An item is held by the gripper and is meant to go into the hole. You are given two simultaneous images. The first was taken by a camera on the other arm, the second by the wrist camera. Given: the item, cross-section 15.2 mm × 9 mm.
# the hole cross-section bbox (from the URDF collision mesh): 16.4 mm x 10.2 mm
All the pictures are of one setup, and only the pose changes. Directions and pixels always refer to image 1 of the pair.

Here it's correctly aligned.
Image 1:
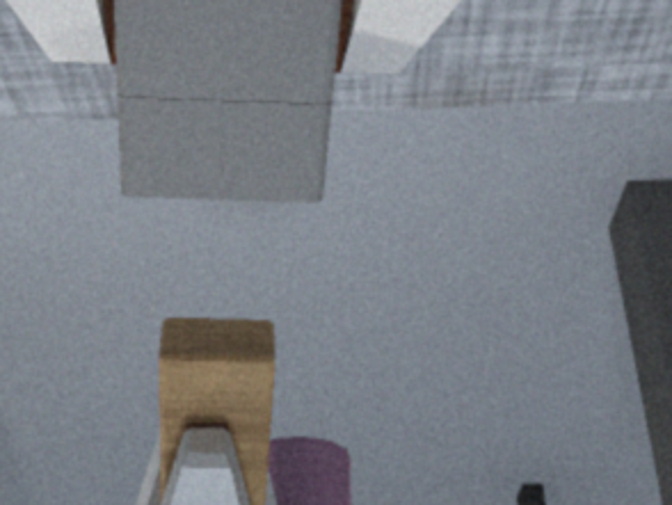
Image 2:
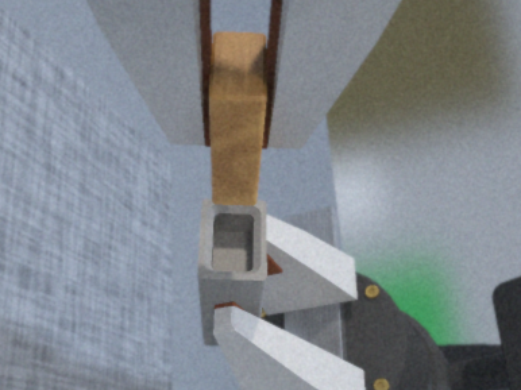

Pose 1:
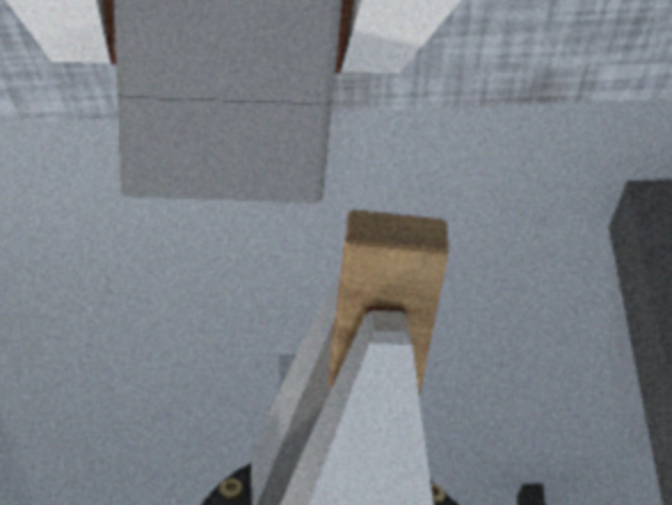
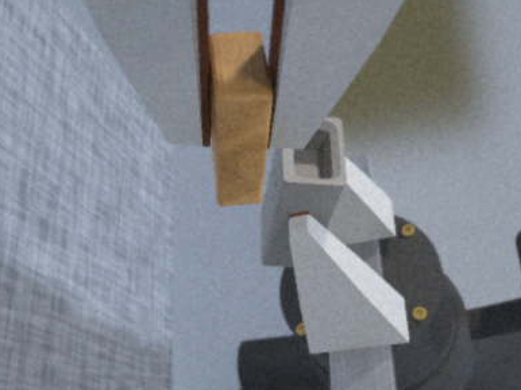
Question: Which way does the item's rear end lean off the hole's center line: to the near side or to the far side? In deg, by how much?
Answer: far side, 3.6 degrees
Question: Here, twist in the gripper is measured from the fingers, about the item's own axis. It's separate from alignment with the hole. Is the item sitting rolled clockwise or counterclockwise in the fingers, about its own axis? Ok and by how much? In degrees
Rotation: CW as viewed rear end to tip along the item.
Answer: counterclockwise, 7.5 degrees
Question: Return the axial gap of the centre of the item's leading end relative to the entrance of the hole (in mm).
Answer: 21 mm

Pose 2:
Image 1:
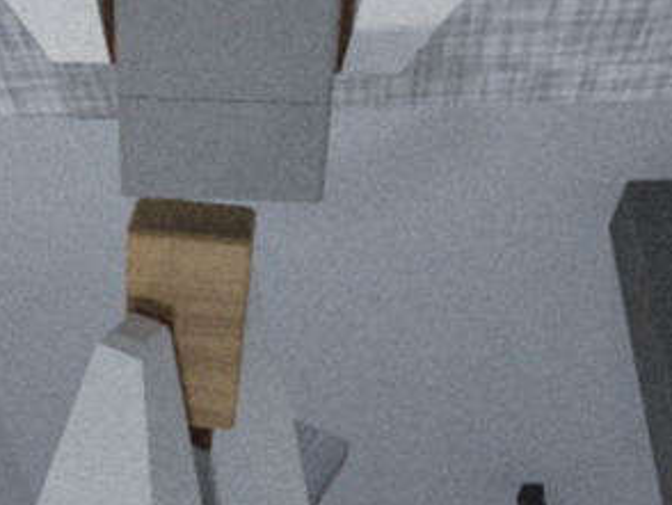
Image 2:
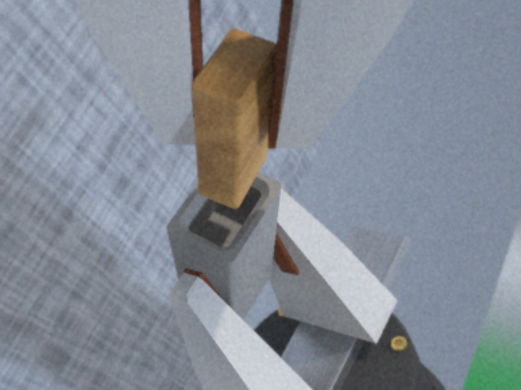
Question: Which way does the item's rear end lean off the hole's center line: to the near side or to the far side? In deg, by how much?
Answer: near side, 0.2 degrees
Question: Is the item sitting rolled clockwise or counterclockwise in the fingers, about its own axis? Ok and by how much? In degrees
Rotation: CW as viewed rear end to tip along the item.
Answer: clockwise, 24.0 degrees
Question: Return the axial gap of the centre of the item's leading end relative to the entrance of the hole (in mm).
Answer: 7 mm

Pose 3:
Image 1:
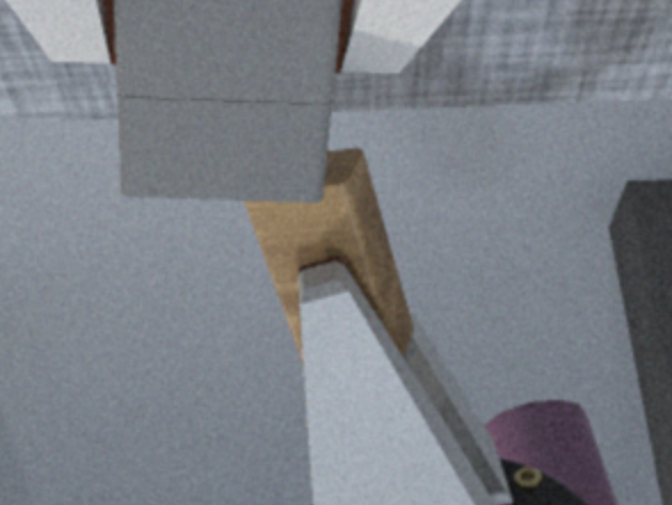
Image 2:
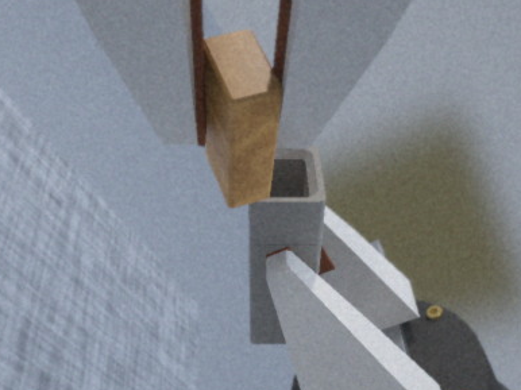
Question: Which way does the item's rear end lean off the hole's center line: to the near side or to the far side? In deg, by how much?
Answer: near side, 2.1 degrees
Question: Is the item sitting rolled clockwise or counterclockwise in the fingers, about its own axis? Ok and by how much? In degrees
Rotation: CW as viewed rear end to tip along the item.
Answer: counterclockwise, 21.4 degrees
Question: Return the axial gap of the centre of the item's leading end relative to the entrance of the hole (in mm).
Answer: 6 mm

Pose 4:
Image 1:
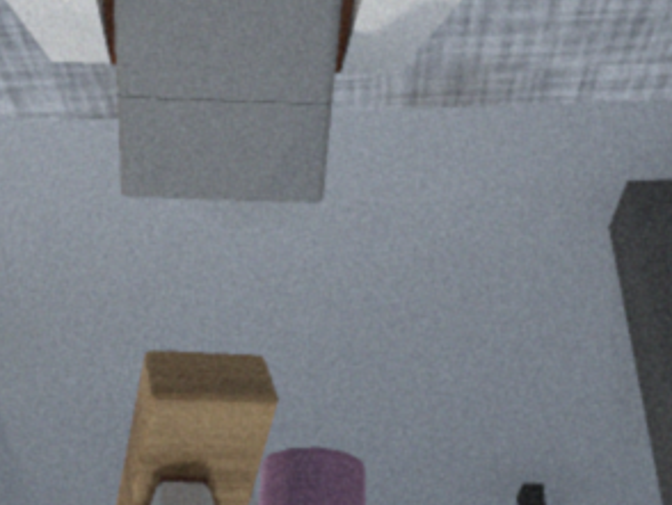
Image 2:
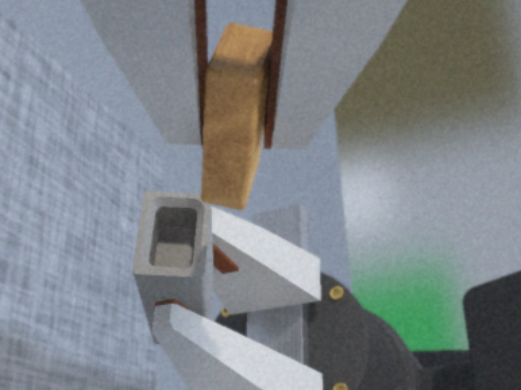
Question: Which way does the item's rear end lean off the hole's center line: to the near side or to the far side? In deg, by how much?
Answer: near side, 2.7 degrees
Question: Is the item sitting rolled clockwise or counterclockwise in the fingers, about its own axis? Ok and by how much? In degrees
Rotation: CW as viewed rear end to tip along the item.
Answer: clockwise, 11.9 degrees
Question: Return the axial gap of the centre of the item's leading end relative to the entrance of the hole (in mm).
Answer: 21 mm
